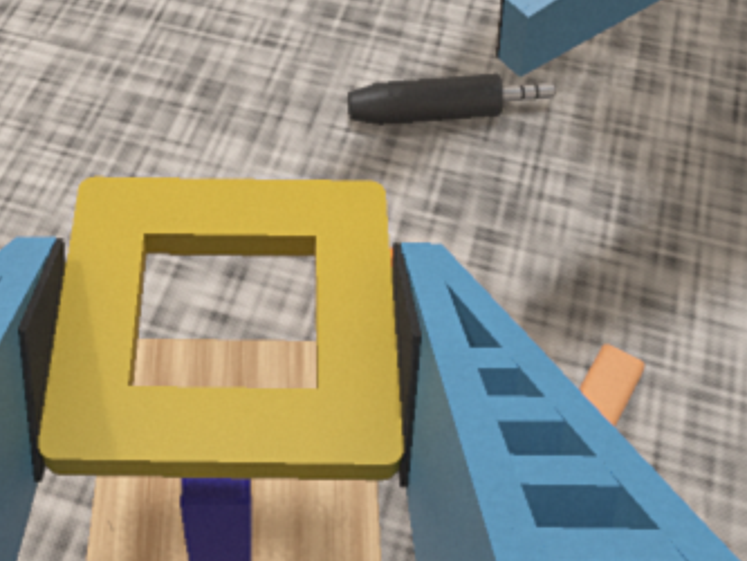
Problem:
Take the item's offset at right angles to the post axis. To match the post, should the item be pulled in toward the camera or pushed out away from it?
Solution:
Pulled in
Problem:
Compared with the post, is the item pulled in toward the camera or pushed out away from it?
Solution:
Pushed out
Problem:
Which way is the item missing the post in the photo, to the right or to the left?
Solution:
It's missing it to the right.
